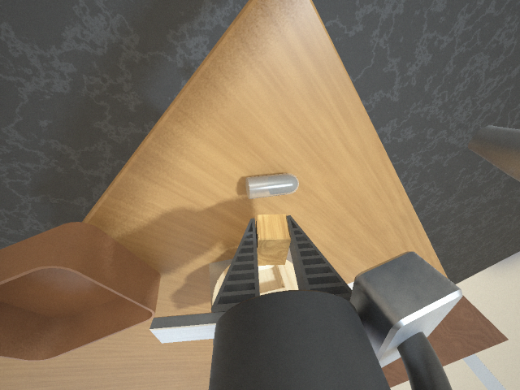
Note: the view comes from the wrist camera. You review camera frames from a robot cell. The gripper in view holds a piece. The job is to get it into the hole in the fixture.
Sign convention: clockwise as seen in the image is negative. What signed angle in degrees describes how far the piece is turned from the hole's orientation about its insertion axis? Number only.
-10
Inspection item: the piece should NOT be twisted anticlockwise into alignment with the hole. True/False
False
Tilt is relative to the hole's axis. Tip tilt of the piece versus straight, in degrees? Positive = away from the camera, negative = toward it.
+4°
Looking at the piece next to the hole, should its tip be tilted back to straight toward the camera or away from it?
Its tip should be tilted back toward the camera.
